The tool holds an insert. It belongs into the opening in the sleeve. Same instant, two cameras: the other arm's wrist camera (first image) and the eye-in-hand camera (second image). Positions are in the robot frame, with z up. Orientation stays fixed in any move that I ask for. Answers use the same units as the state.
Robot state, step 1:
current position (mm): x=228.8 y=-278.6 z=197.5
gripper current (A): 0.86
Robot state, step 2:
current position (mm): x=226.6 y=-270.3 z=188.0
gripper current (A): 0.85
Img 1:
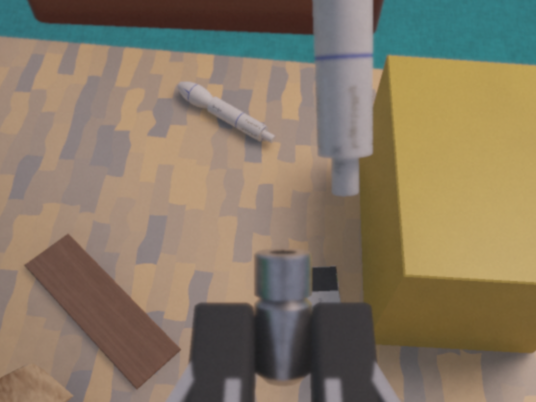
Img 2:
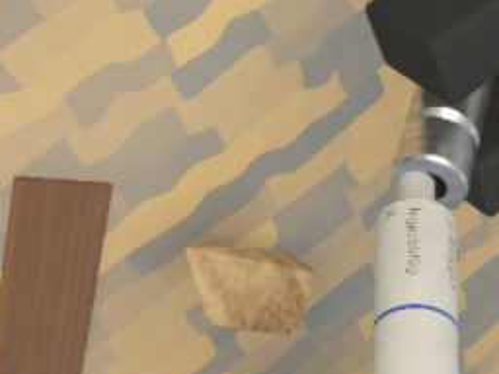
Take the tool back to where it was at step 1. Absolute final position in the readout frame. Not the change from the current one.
x=228.8 y=-278.6 z=197.5
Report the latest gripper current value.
0.85 A
